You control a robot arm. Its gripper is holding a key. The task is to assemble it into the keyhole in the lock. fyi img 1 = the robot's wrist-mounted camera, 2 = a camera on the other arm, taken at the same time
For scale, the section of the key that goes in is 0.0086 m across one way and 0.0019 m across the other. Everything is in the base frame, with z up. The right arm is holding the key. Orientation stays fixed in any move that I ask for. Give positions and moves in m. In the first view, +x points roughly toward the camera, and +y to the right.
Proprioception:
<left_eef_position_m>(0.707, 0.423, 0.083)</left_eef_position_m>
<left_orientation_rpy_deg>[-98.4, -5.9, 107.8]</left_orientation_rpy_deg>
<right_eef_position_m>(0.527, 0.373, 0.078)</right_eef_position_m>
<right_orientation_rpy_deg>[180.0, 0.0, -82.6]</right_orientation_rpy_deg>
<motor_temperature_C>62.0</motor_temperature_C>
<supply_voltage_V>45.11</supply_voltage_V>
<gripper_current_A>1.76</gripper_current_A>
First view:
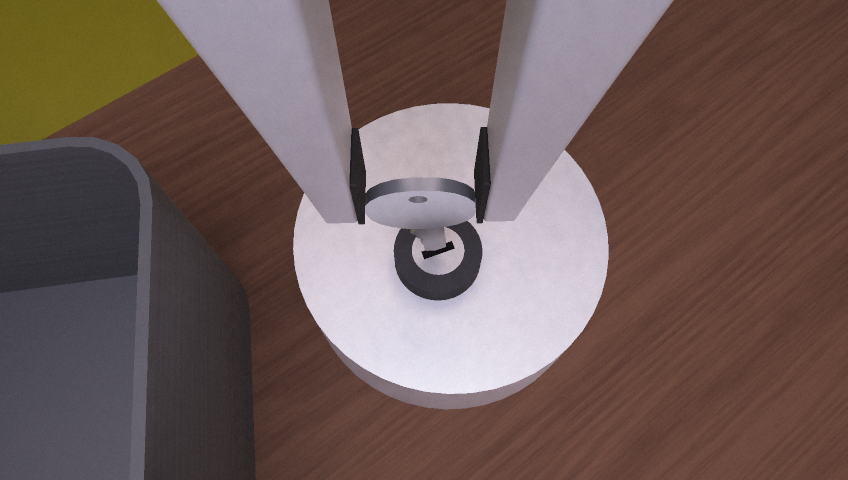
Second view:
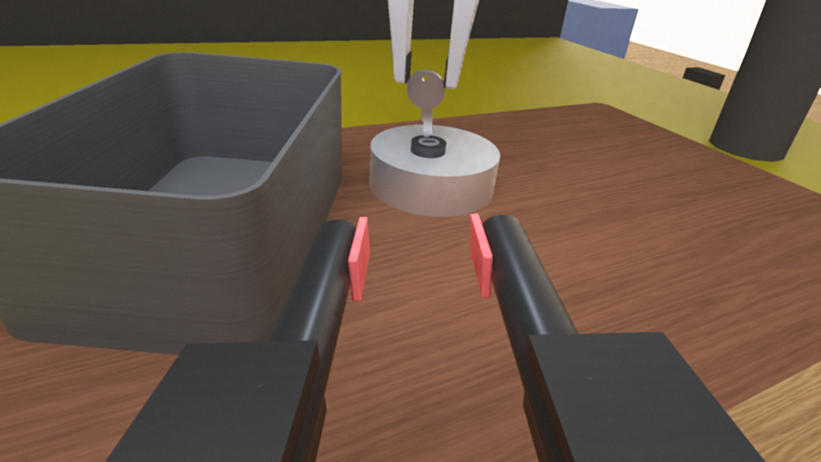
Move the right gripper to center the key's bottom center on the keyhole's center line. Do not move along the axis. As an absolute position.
(0.526, 0.375, 0.078)

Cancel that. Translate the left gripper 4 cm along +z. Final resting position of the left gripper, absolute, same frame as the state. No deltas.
(0.707, 0.423, 0.123)
